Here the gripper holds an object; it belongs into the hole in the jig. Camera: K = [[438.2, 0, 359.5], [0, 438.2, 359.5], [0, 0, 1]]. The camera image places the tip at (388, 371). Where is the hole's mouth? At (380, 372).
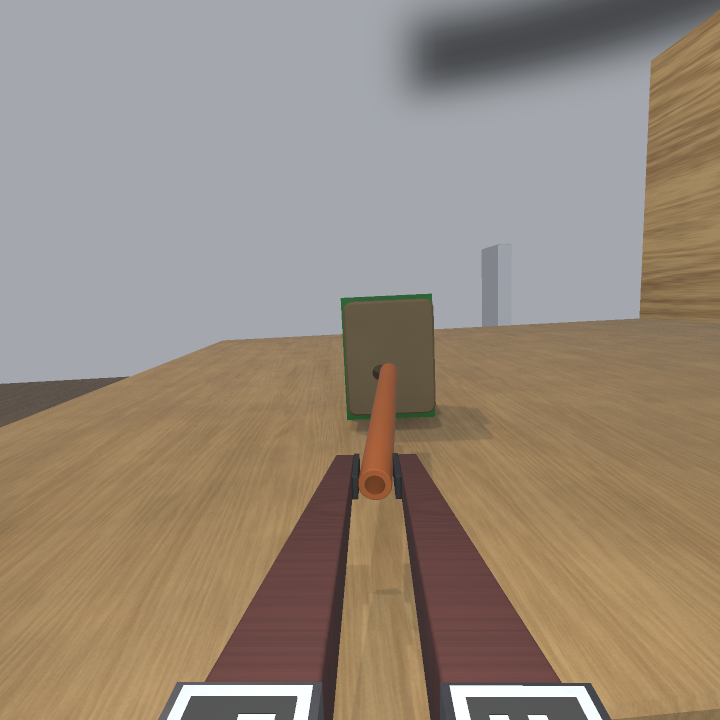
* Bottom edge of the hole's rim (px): (380, 380)
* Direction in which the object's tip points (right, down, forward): [0.10, -0.23, 0.97]
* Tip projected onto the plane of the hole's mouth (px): (387, 363)
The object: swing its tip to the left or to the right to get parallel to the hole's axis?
Left
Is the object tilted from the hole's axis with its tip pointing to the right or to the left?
Right
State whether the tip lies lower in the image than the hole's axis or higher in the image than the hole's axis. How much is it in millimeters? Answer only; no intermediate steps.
5.9 mm higher
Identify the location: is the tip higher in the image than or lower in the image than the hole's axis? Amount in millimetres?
5.9 mm higher
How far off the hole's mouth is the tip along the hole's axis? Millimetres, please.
Can't tell exactly from nearly end-on: about 24 to 54 mm. A side view would settle it.
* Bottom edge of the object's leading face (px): (388, 380)
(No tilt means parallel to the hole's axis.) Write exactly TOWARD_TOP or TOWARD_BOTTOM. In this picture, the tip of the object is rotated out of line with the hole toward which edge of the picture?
TOWARD_TOP
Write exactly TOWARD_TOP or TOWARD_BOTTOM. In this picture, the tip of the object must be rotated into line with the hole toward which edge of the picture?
TOWARD_BOTTOM
